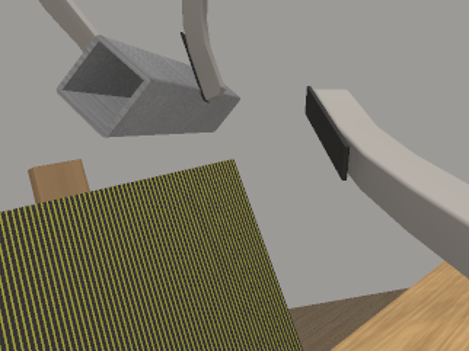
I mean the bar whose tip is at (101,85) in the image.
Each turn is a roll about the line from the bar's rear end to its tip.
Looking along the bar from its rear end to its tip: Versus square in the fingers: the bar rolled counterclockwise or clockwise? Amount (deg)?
Clockwise, 30°
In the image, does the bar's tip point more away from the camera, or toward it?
Toward
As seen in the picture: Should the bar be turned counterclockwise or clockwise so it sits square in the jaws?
Clockwise
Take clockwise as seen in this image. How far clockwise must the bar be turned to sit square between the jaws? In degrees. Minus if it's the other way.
30
